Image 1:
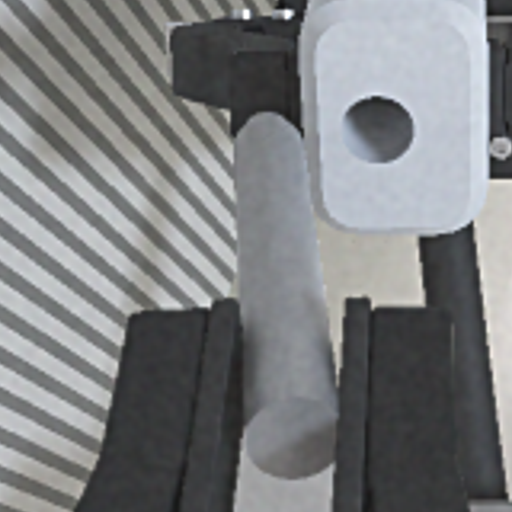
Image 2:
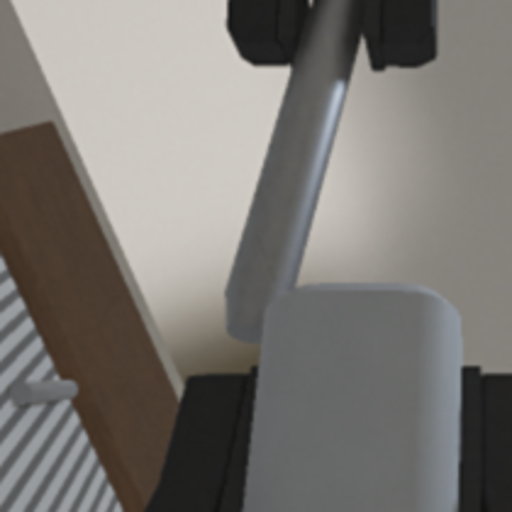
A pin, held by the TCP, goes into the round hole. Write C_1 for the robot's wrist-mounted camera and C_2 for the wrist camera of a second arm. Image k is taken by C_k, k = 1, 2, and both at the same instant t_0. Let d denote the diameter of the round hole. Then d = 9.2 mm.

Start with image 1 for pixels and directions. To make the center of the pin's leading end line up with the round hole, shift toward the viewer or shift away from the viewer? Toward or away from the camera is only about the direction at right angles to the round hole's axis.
toward
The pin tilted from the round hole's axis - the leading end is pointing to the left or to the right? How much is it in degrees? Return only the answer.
8° left
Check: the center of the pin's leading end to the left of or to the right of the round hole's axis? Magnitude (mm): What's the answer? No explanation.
13 mm left
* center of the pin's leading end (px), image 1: (267, 132)
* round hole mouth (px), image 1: (377, 130)
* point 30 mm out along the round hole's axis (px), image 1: (365, 248)
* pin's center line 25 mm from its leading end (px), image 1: (275, 228)
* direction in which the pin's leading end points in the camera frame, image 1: [-0.13, -0.44, 0.89]
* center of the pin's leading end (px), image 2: (247, 334)
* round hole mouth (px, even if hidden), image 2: (354, 337)
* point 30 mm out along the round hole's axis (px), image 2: (367, 147)
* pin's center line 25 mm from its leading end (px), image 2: (292, 174)
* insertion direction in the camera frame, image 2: [0.00, 0.87, -0.49]
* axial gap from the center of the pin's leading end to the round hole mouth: 1 mm
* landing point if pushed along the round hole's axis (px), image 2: (247, 338)
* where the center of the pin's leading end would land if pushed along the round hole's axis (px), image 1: (267, 130)
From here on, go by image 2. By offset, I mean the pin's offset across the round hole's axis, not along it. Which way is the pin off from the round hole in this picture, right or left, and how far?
Left, 13 mm
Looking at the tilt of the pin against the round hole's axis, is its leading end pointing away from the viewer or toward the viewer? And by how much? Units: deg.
2° away
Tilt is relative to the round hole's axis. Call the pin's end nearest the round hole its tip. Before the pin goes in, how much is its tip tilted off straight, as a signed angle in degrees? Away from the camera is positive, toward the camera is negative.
+2°
